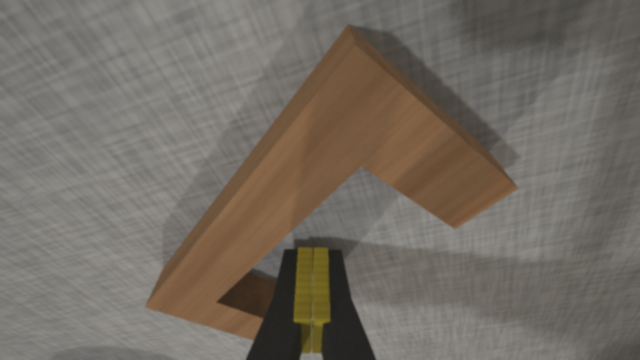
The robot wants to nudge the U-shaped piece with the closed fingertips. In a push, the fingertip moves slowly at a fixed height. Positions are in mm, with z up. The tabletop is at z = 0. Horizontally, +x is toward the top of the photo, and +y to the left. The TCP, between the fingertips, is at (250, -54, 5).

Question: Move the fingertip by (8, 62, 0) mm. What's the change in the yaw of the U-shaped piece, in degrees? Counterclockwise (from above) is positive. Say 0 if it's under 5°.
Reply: -32

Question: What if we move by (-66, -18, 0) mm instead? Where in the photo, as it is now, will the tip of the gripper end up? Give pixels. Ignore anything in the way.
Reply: (347, 339)
